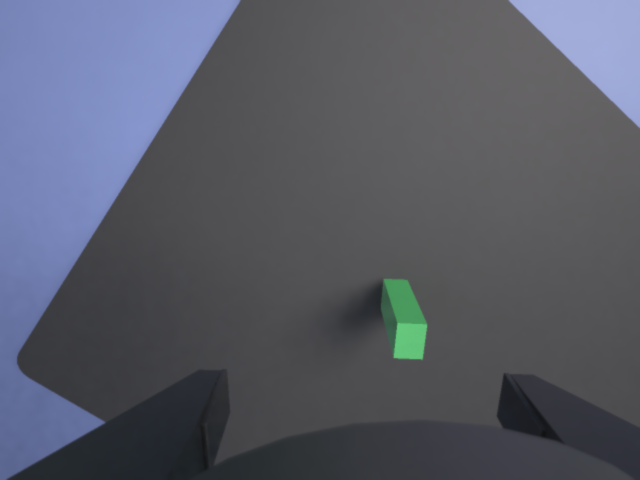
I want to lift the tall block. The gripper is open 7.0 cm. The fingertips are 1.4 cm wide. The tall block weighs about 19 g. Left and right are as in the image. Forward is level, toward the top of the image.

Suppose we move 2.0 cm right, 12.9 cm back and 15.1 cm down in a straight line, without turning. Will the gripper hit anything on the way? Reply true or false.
false
